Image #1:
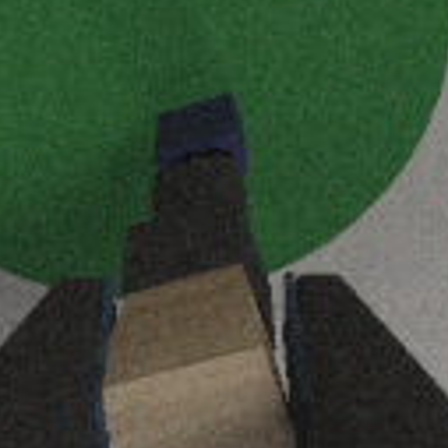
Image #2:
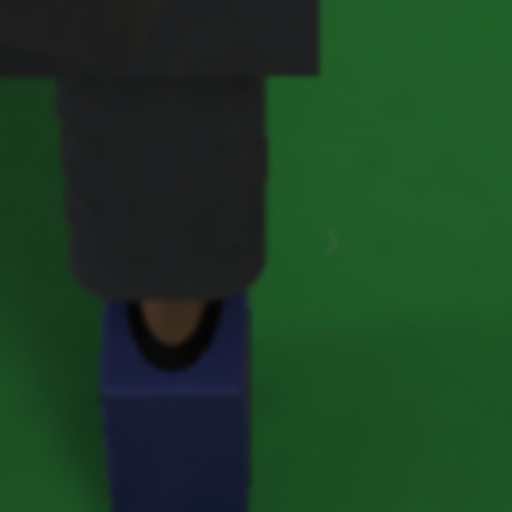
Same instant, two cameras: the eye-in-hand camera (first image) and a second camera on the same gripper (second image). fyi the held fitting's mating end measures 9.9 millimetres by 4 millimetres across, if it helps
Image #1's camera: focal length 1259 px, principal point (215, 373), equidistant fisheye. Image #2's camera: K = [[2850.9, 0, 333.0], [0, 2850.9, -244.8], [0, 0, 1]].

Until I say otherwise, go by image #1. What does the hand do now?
It's lined up and straight, so guide it straight in.

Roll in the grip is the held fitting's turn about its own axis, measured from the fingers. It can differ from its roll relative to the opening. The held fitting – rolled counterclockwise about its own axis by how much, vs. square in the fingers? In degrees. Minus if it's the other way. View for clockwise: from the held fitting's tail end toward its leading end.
18

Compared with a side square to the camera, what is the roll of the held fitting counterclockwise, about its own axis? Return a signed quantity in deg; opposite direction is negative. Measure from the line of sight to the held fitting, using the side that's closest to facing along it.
19
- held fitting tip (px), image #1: (200, 169)
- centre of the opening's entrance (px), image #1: (201, 166)
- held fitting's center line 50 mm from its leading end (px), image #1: (199, 343)
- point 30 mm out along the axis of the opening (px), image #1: (202, 261)
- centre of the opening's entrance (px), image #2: (175, 288)
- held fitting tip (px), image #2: (174, 277)
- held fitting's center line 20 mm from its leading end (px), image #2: (162, 52)
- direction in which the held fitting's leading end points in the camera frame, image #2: [-0.01, 0.73, 0.69]
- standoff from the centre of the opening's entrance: 1 mm
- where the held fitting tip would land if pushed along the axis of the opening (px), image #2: (174, 286)
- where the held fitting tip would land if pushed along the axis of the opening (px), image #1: (200, 166)
